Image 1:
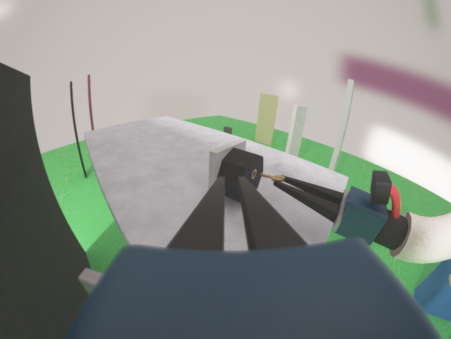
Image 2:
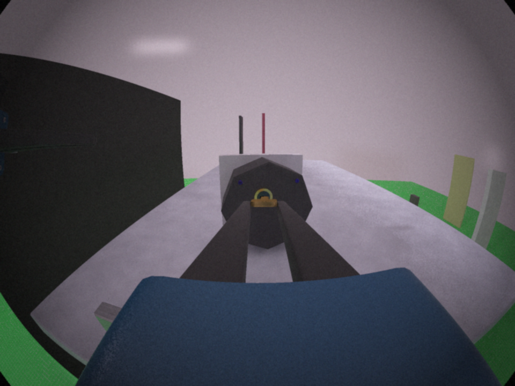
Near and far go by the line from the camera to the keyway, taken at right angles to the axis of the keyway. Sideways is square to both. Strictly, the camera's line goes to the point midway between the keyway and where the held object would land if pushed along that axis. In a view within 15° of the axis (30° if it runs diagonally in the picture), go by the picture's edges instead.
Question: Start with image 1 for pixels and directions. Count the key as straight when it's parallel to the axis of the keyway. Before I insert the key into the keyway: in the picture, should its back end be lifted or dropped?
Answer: Dropped

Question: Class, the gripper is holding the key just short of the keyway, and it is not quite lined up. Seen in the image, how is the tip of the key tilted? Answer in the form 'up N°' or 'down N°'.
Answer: down 5°

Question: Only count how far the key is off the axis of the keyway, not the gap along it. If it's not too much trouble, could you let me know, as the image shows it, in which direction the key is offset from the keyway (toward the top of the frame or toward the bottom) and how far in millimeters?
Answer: Toward the top of the frame, 2.6 mm

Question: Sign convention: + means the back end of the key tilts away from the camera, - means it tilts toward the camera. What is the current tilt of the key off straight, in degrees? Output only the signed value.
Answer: -15

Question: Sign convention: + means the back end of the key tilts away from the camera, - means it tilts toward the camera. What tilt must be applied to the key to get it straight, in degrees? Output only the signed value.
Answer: +15

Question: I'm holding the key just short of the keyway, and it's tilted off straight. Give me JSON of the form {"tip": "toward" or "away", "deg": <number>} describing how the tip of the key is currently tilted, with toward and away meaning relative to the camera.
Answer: {"tip": "away", "deg": 15}
